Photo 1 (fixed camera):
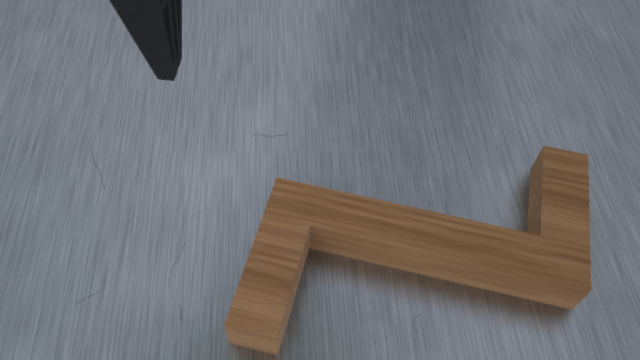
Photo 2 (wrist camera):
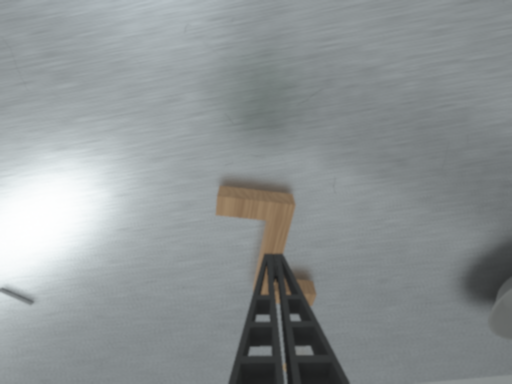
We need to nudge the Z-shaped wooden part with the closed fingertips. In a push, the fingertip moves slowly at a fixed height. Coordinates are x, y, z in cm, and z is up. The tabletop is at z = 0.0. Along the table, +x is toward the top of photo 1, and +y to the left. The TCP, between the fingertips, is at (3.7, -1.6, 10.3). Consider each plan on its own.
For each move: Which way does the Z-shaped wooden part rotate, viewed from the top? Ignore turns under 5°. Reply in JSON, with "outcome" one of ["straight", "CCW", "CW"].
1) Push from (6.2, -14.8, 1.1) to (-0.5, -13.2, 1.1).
{"outcome": "CW"}
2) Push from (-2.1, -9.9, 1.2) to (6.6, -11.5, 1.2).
{"outcome": "CCW"}
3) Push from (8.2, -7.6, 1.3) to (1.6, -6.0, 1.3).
{"outcome": "CCW"}
